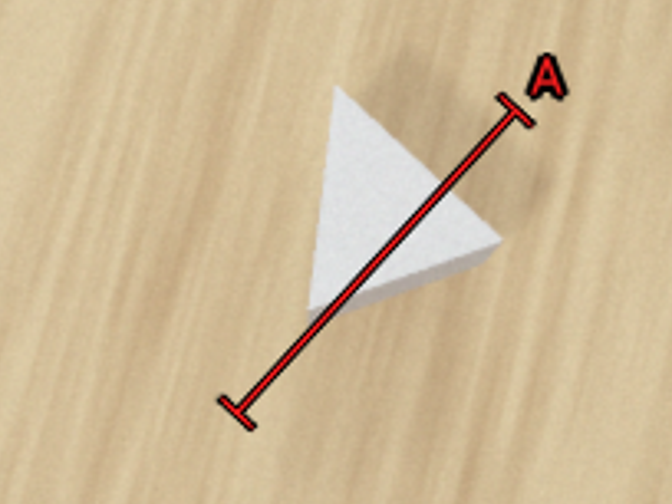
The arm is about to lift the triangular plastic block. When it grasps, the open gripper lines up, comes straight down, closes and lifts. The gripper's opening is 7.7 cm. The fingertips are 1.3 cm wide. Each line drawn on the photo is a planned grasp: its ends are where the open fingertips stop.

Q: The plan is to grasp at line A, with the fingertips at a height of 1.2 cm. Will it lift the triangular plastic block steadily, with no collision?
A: Yes.
